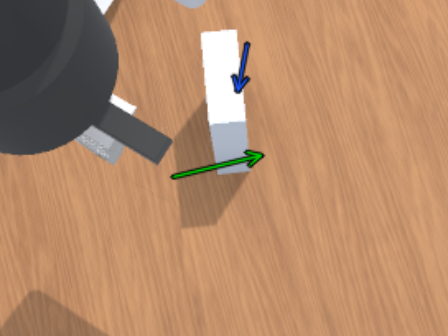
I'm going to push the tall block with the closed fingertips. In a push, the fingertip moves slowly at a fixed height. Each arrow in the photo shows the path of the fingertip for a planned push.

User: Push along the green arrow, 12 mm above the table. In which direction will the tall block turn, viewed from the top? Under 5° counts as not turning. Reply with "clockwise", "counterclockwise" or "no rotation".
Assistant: counterclockwise
